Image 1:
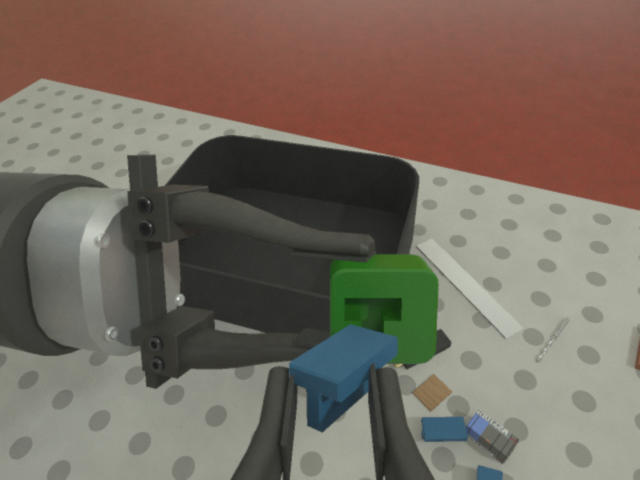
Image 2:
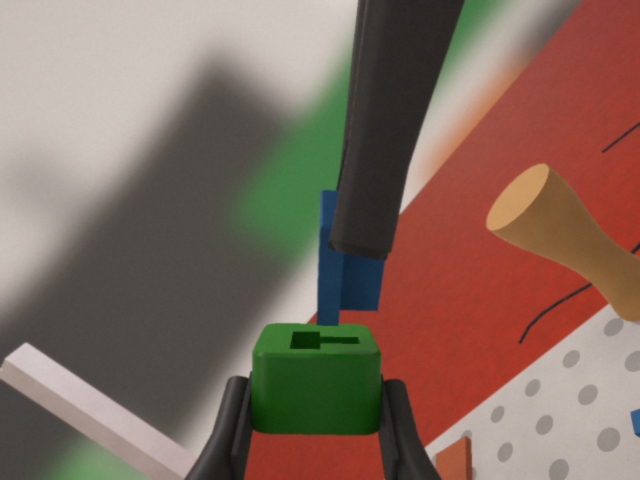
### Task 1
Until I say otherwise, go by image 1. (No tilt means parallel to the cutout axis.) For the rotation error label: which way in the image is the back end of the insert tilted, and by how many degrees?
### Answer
Left, 34°
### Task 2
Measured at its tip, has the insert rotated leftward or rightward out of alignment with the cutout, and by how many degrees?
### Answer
Rightward, 34°
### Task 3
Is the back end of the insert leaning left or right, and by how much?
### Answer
Left, 34°
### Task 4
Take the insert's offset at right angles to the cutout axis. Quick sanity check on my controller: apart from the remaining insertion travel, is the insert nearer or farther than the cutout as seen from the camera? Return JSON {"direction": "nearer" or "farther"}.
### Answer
{"direction": "farther"}
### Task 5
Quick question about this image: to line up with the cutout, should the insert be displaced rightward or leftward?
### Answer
It should be displaced rightward.
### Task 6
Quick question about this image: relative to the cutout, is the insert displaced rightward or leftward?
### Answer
It's displaced leftward.
